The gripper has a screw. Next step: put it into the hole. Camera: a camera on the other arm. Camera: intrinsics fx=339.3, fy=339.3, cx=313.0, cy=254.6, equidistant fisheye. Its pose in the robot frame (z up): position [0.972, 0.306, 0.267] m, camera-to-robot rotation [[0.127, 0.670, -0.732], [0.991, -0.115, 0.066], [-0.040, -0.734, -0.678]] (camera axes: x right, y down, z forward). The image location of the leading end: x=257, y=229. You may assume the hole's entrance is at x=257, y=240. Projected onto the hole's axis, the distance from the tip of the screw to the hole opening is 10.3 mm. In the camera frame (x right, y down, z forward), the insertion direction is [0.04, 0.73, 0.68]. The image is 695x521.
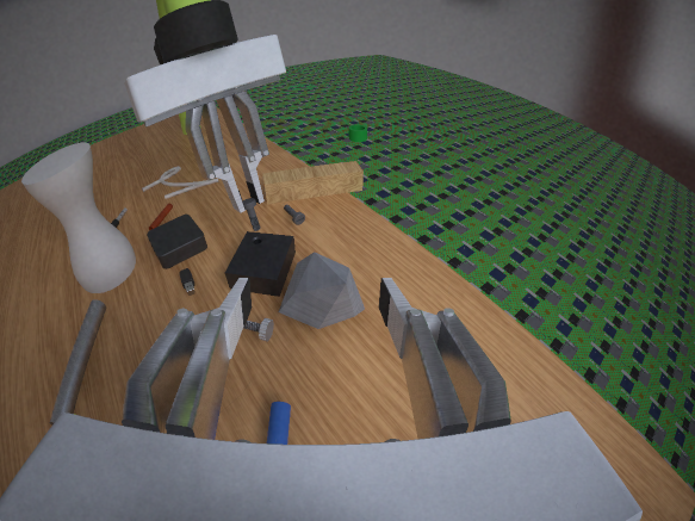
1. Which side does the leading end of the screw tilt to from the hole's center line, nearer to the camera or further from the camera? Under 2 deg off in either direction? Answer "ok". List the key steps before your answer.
If it were straight, the screw would be seen about 53° from end-on
It's seen about 64° from end-on
Its rear end leans 64 - 53 = 11° further from the camera, so its leading end points nearer to the camera
Final answer: Nearer
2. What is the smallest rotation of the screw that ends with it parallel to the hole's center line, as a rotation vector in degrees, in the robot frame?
[-9, 10, 0]
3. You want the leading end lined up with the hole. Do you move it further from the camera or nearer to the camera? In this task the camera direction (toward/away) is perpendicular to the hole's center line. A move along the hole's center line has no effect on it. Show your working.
Leading end at x=257, y=229, hole at x=257, y=240
Gap along the axis ≈ 10.3 mm
Pushed straight in, it lands at x=258, y=237
Its miss has a component of 3.0 px further from the camera
Scale that way ≈ 0.61 px/mm
Offset = 3.0 / 0.61 = 4.9 mm
Final answer: Nearer
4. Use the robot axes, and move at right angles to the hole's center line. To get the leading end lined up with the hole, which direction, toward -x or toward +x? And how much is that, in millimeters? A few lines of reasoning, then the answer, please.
Move to the right ≈ -2.2 mm, along [-0.12, 0.99, 0.00]
Move further from the camera ≈ -4.9 mm, along [-0.99, -0.12, 0.00]
x: -2.2 × -0.12 + -4.9 × -0.99 = 5.1 mm
Final answer: 5.1 mm +x
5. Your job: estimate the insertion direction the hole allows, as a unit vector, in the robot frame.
[0.00, 0.00, -1.00]
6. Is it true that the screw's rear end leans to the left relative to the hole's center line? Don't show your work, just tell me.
Yes
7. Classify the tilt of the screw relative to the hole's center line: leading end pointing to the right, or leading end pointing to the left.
Right
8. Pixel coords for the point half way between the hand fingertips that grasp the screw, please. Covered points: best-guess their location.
x=248, y=205
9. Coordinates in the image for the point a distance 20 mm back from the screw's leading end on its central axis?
x=251, y=212
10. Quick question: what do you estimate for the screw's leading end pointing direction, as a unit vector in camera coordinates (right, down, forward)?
[0.21, 0.81, 0.54]
